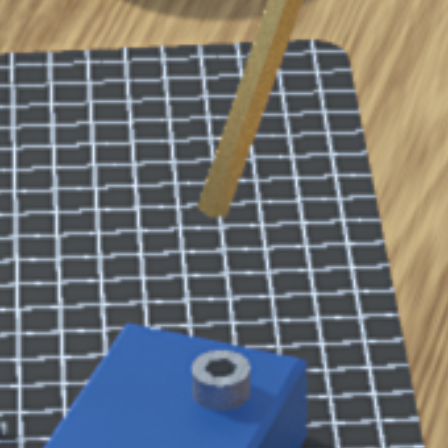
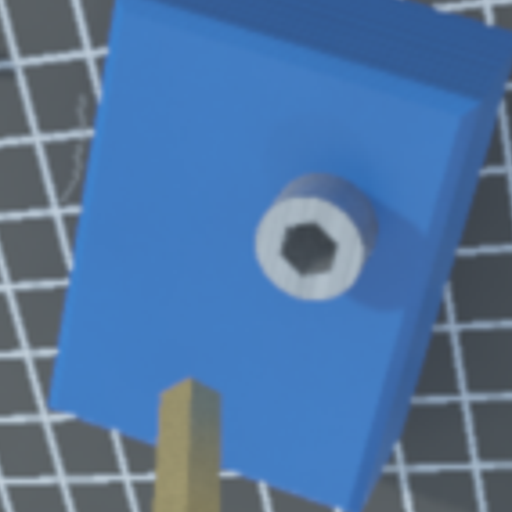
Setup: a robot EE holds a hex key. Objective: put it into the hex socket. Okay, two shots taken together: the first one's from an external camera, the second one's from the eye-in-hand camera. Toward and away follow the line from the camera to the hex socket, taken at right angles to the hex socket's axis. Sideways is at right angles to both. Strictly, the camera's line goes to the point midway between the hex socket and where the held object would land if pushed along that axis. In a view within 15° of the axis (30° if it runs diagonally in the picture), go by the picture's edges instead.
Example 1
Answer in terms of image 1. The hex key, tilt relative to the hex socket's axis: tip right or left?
Left

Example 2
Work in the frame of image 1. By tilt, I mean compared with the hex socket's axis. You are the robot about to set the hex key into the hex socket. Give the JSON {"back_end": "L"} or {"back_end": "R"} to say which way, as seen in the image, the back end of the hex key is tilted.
{"back_end": "R"}

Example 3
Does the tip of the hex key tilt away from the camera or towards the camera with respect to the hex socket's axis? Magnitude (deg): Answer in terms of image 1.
1° away

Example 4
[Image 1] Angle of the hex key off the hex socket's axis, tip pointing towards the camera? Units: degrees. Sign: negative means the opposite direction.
-1

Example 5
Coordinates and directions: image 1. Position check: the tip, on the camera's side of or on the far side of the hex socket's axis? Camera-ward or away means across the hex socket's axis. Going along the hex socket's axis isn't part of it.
Far side

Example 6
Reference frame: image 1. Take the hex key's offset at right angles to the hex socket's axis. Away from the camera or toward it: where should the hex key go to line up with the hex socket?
Toward it

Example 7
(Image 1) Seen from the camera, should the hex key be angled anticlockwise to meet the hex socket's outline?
No
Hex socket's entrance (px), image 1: [220, 367]
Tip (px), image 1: [212, 209]
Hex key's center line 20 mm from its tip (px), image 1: [241, 125]
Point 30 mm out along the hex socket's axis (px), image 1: [217, 245]
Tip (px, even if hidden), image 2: [190, 406]
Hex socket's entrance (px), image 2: [308, 249]
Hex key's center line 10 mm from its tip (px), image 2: [189, 456]
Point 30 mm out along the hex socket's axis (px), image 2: [224, 376]
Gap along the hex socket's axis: 37.9 mm
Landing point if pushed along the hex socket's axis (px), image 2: [300, 242]
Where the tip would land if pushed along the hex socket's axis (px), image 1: [216, 365]
